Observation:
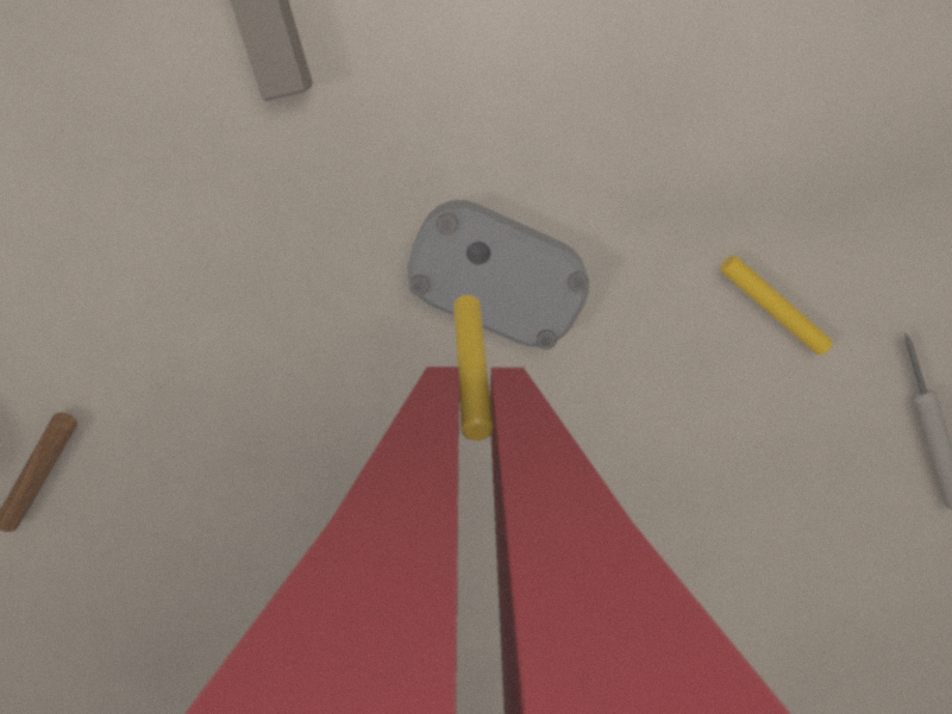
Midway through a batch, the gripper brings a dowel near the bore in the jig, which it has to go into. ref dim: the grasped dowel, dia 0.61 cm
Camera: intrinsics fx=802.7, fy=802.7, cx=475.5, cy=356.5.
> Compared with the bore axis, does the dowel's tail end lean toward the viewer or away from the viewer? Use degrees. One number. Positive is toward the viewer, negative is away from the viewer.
-14.1
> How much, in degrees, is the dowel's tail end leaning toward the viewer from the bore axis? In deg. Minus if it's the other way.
-14.1
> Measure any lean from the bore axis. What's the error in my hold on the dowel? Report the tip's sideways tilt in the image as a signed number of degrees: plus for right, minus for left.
-4.6°
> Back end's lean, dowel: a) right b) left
a
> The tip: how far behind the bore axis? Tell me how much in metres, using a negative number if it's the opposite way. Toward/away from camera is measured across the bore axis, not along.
0.0003
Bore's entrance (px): [478, 253]
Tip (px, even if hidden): [466, 303]
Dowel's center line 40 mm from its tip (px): [477, 426]
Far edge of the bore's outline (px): [478, 264]
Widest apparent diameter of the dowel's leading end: 20 px
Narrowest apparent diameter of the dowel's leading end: 16 px
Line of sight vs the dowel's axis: 36.1 degrees
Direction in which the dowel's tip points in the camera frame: [-0.06, -0.64, 0.77]
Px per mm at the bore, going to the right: 3.7
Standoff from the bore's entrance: 0.0363 m
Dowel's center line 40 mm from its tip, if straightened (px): [462, 384]
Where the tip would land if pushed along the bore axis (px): [469, 254]
